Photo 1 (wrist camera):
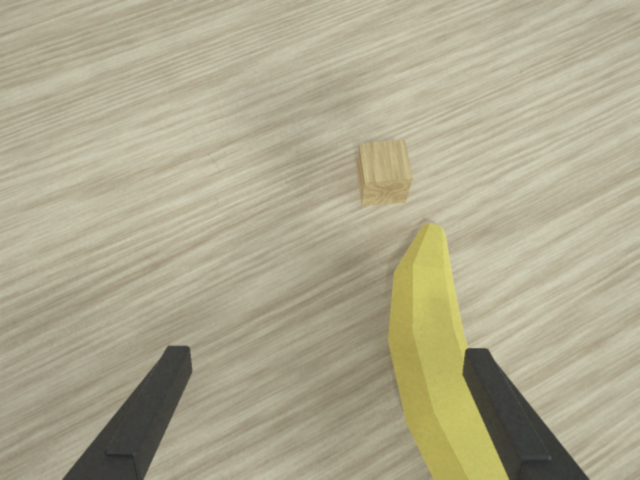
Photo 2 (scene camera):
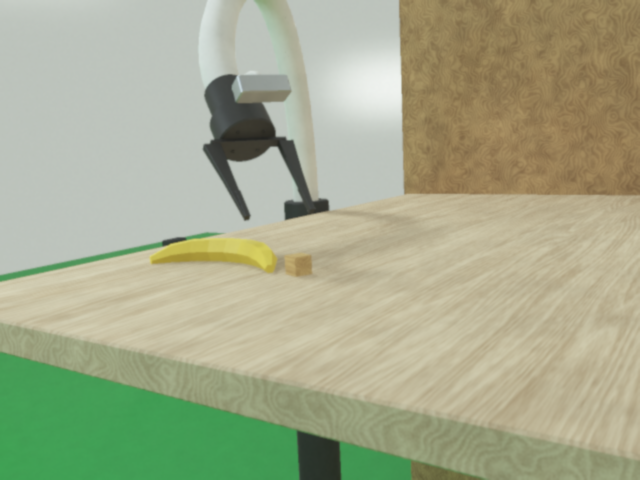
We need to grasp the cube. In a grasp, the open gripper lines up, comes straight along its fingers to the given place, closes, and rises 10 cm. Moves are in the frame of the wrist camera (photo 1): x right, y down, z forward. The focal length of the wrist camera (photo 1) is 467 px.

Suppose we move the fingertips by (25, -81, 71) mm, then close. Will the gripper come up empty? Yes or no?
Yes

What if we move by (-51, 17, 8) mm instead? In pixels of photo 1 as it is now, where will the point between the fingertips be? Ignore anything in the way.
(156, 411)

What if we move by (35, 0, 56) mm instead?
(411, 324)

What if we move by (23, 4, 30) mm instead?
(391, 351)
